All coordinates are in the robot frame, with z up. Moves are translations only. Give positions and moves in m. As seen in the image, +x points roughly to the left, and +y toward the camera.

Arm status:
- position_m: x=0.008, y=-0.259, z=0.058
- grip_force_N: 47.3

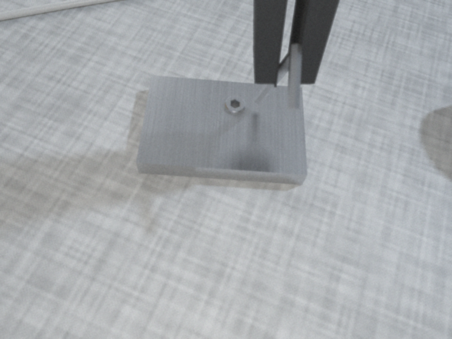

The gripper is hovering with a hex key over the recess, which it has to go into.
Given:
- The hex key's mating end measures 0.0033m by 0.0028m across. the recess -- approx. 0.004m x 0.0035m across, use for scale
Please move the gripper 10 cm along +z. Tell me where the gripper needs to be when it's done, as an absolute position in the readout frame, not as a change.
x=0.008, y=-0.259, z=0.158
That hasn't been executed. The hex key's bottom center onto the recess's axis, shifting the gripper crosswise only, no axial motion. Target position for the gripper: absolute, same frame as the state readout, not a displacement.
x=0.016, y=-0.259, z=0.058
